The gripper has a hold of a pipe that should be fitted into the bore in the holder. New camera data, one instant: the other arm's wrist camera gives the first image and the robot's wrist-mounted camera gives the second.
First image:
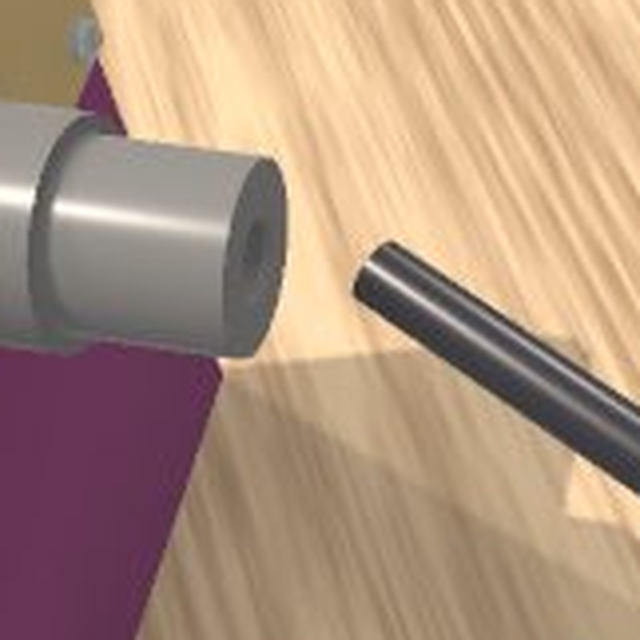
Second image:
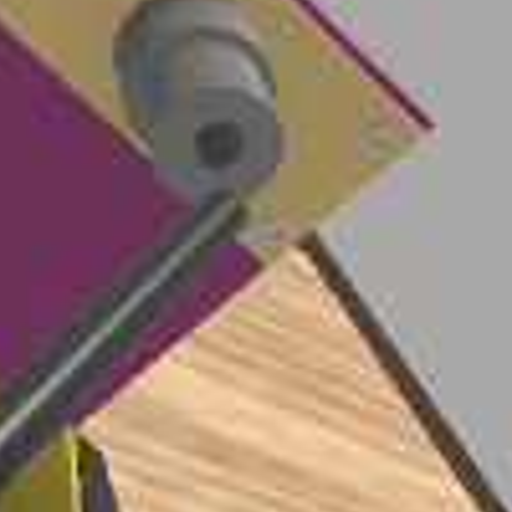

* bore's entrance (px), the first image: (257, 259)
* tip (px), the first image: (375, 270)
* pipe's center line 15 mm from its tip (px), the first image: (494, 352)
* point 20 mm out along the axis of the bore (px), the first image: (459, 287)
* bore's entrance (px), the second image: (217, 147)
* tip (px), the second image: (224, 212)
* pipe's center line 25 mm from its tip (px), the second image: (182, 253)
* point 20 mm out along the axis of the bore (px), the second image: (240, 214)
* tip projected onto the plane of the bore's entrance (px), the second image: (212, 176)
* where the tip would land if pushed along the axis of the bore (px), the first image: (272, 255)

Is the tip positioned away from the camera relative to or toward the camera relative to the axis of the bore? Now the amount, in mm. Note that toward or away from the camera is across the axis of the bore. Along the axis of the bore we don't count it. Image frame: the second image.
4.4 mm away

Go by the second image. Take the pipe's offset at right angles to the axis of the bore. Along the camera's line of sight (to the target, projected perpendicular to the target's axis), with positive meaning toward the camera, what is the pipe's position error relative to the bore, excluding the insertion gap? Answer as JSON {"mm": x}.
{"mm": -4.4}

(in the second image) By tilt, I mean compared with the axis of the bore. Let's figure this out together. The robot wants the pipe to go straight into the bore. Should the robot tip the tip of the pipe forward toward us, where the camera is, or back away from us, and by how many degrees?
Forward toward us, 22 degrees.

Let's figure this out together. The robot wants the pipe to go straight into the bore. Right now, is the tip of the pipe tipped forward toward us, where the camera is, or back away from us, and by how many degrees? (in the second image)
Back away from us, 22 degrees.

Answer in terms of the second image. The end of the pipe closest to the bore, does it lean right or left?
It leans right.

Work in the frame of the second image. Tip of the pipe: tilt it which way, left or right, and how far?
15° to the left

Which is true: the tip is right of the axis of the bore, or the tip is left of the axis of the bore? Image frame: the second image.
left

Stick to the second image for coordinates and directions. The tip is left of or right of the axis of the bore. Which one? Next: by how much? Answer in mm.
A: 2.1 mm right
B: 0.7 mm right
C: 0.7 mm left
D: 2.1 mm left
D

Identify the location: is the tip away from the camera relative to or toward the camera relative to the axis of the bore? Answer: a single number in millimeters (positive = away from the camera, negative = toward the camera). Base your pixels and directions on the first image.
4.8

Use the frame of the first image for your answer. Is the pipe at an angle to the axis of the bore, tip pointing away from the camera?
yes

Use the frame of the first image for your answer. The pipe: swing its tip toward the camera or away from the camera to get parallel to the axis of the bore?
toward
